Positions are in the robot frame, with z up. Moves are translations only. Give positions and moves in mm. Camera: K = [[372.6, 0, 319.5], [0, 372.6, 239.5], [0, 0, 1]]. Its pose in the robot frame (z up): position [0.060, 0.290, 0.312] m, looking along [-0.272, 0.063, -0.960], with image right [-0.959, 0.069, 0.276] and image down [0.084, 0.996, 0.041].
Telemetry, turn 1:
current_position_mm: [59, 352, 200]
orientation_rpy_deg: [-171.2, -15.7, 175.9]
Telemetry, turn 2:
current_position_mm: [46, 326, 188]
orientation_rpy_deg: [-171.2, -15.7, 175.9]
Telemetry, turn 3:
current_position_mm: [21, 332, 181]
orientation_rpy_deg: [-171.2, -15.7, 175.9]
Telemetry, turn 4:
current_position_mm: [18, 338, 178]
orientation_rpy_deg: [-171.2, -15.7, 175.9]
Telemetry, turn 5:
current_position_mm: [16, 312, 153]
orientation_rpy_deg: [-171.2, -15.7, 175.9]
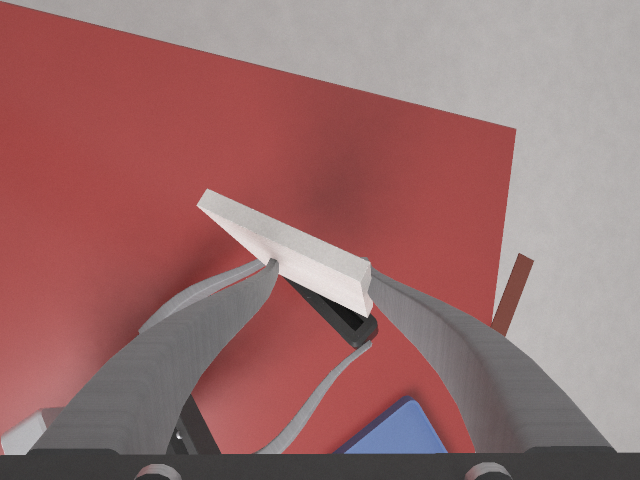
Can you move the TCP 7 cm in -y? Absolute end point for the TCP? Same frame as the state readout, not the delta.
[16, 242, 153]
